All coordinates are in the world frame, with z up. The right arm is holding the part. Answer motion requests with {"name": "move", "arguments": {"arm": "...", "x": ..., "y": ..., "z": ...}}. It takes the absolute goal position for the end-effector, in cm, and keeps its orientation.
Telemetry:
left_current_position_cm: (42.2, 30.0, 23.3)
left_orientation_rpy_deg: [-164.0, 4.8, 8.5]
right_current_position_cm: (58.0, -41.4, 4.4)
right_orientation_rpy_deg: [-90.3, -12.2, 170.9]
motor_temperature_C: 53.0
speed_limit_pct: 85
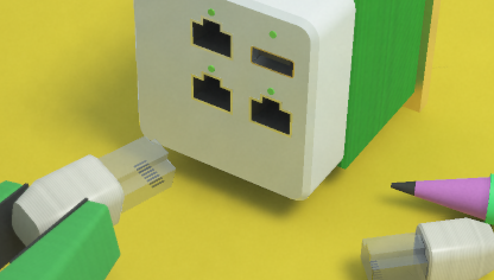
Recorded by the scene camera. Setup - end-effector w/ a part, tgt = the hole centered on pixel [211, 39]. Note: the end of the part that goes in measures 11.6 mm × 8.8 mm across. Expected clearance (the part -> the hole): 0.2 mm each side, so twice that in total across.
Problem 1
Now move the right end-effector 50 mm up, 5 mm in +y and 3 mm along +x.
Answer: {"name": "move", "arguments": {"arm": "right", "x": 58.3, "y": -40.9, "z": 9.4}}
